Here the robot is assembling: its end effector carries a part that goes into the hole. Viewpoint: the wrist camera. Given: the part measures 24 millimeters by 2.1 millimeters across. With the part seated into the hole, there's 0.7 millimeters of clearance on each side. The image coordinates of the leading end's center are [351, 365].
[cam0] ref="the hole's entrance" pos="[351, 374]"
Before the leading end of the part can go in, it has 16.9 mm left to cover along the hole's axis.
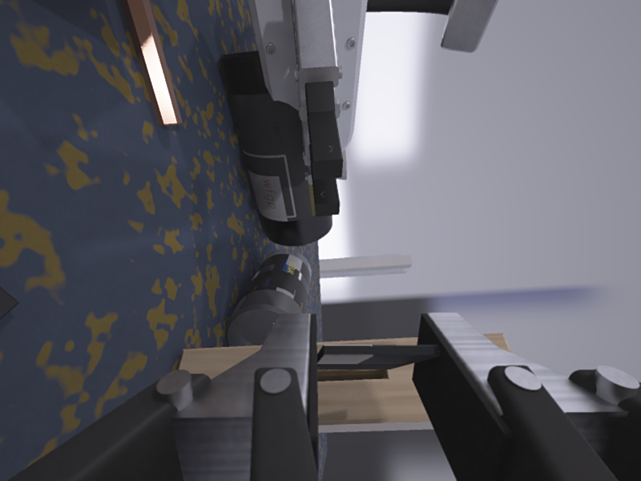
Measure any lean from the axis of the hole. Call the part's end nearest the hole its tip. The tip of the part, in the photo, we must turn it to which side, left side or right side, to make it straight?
right
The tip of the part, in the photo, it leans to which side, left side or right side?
left
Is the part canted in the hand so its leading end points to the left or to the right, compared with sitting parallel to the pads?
left
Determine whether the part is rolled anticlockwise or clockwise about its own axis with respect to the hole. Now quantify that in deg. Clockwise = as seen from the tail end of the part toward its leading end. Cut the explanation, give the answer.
1° clockwise
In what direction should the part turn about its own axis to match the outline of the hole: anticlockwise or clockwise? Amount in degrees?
1° anticlockwise
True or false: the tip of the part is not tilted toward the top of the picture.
False
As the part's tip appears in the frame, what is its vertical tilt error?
Tip tilted up
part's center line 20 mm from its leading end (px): [367, 357]
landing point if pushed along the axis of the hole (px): [351, 374]
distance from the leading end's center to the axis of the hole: 0.0 mm
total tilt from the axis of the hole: 12°
